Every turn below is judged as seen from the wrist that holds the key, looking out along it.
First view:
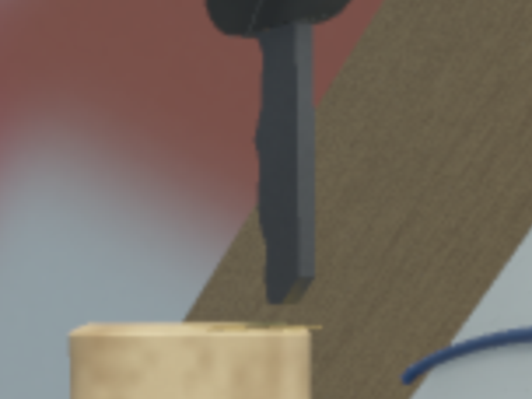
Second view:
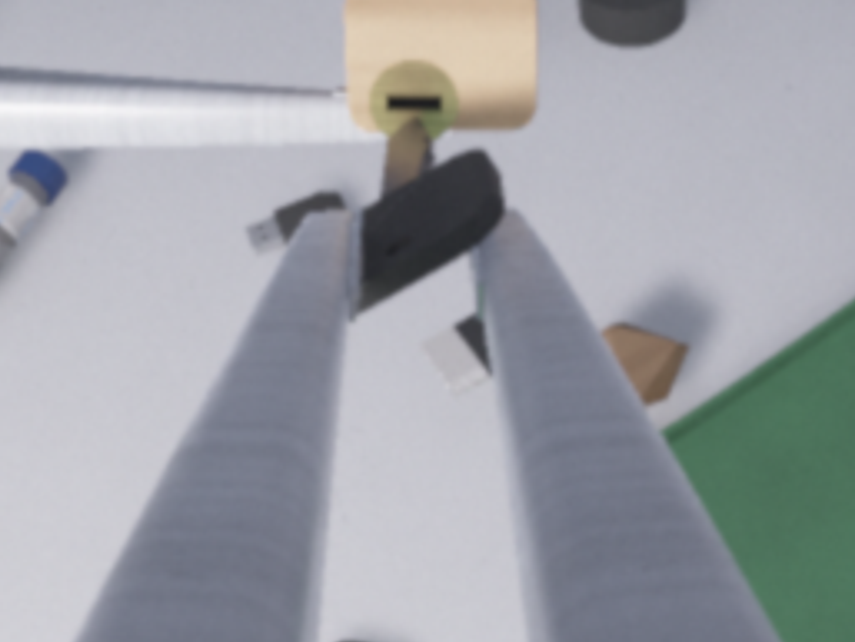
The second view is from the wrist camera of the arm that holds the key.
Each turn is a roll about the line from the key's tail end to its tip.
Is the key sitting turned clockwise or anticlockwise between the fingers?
Anticlockwise
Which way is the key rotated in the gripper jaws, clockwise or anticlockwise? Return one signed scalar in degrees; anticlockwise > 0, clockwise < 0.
31.5
